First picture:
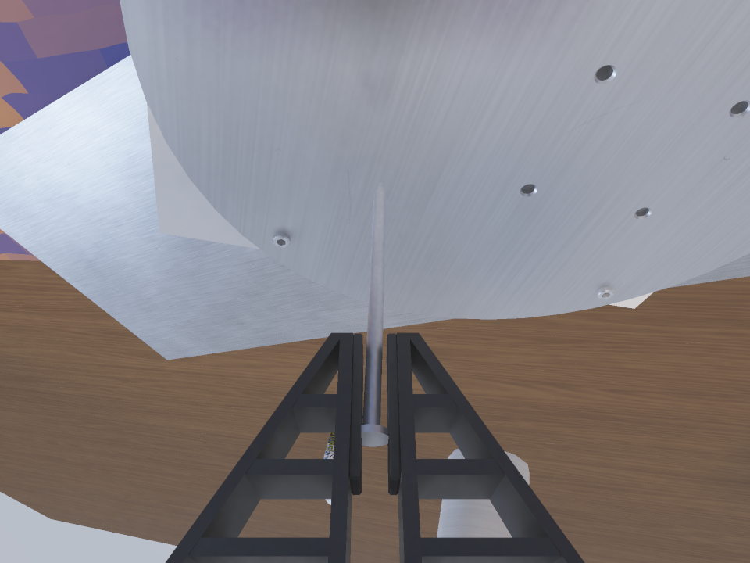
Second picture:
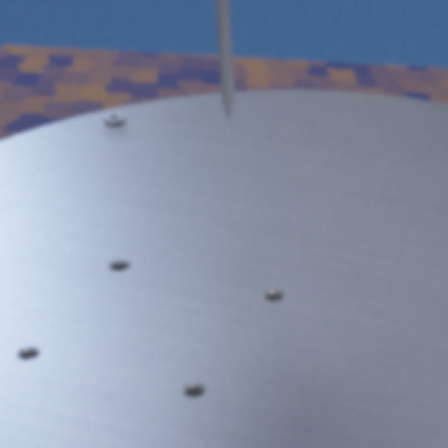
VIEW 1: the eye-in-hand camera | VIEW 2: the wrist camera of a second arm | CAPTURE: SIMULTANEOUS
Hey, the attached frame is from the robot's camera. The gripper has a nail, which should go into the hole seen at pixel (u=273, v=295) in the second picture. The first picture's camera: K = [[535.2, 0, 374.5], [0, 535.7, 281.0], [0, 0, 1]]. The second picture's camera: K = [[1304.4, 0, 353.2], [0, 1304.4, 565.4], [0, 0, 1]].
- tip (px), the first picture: (380, 182)
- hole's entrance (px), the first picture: (605, 74)
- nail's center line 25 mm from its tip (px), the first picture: (376, 282)
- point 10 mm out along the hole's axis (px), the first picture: (619, 107)
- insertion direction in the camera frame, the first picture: [0.00, -0.80, 0.60]
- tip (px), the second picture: (229, 119)
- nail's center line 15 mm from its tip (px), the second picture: (224, 39)
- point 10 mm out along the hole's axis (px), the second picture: (270, 243)
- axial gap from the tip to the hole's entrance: 12.8 mm
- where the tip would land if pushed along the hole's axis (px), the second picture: (234, 181)
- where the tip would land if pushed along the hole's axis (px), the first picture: (380, 140)
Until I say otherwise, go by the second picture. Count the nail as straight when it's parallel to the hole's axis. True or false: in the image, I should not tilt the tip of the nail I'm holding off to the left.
True
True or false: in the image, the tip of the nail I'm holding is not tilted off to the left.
False
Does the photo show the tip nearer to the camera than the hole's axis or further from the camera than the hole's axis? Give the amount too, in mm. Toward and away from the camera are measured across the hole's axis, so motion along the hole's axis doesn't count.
further, 44.4 mm
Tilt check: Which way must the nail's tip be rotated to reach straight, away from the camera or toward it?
The tip must be rotated 2° away from the camera.
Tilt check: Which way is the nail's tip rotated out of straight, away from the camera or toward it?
The tip is rotated 2° toward the camera.
